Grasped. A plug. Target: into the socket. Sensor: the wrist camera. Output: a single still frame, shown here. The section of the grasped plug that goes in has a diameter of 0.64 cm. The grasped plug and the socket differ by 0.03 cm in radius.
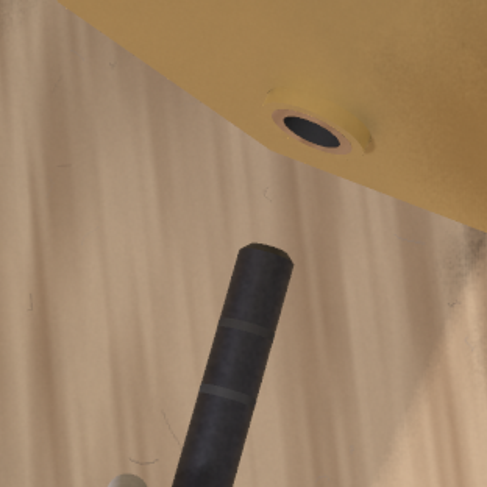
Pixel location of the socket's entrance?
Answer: [311, 132]

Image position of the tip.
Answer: [268, 249]

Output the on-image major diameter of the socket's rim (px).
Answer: 62

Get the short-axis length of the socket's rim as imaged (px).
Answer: 20

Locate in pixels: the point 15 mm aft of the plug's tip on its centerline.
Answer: [232, 378]

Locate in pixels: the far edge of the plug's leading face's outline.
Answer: [266, 253]

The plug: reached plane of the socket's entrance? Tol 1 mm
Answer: no

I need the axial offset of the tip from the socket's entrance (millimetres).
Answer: 13

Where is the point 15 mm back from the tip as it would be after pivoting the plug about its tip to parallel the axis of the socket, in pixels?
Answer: [211, 370]

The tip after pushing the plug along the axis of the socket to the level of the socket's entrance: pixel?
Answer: [316, 148]

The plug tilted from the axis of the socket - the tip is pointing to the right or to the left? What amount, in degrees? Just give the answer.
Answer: 10 degrees left

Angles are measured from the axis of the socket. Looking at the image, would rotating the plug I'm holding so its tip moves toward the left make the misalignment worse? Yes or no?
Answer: Yes

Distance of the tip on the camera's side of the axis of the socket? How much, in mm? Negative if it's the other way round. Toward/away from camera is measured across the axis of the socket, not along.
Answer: -5

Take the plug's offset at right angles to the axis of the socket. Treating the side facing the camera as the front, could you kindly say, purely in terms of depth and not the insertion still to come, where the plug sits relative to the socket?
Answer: Behind it
